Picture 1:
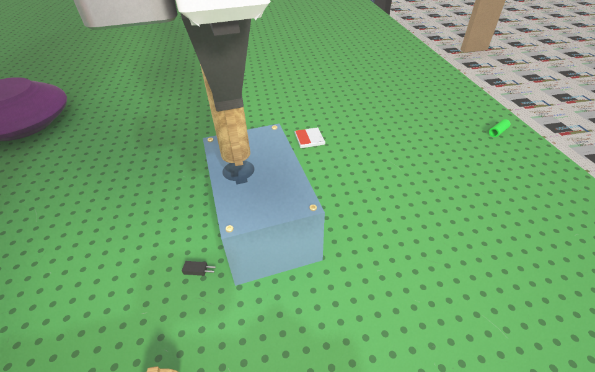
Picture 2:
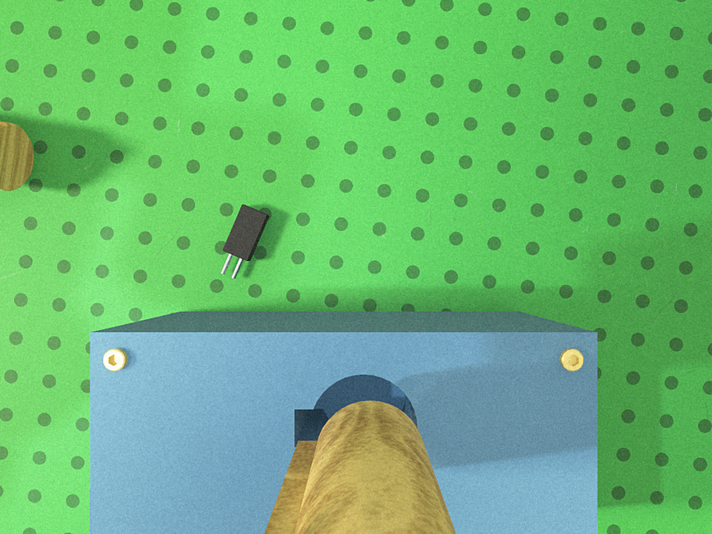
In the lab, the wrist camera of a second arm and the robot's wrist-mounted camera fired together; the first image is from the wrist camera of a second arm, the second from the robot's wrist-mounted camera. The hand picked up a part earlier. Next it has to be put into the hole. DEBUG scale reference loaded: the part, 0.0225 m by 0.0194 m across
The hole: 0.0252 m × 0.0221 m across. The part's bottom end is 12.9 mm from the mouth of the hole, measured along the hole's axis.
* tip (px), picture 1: (236, 154)
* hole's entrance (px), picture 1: (238, 170)
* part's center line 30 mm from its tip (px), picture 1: (228, 115)
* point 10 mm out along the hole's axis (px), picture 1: (236, 159)
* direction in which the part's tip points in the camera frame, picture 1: [0.01, 0.73, 0.68]
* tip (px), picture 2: (370, 454)
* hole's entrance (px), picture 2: (363, 428)
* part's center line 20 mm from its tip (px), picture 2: (372, 509)
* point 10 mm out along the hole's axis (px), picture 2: (363, 445)
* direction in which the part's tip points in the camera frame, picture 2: [0.00, 0.00, 1.00]
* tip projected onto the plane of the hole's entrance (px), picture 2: (369, 430)
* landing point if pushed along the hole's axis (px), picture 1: (238, 169)
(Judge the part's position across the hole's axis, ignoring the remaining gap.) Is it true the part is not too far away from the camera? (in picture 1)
No
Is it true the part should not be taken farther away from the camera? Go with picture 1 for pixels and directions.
Yes
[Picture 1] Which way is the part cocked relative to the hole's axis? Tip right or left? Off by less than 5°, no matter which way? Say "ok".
ok
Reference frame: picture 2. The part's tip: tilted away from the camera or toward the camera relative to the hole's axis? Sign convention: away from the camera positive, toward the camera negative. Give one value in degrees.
0
